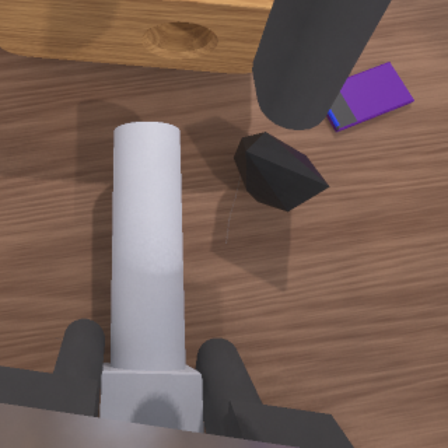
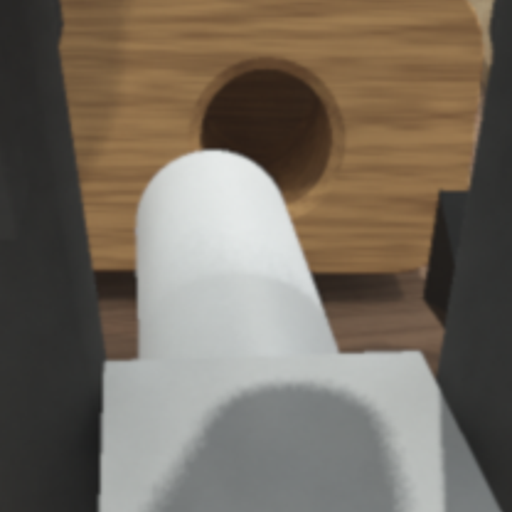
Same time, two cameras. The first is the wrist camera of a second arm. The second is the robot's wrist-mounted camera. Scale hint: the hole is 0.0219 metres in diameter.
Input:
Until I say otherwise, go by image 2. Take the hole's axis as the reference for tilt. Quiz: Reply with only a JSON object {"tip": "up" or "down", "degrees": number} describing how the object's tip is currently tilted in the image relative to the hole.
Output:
{"tip": "up", "degrees": 3}
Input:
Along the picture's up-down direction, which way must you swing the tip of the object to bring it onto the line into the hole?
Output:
Downward
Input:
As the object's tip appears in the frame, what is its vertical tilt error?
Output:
Tip tilted up
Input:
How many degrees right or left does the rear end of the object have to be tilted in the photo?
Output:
3° left.
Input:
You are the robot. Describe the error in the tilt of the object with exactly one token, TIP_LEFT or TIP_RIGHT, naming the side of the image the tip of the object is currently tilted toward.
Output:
TIP_LEFT
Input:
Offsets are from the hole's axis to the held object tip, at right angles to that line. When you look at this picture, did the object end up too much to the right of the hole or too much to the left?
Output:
left
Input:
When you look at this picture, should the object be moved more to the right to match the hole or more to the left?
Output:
right
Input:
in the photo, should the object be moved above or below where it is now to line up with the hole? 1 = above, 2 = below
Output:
1
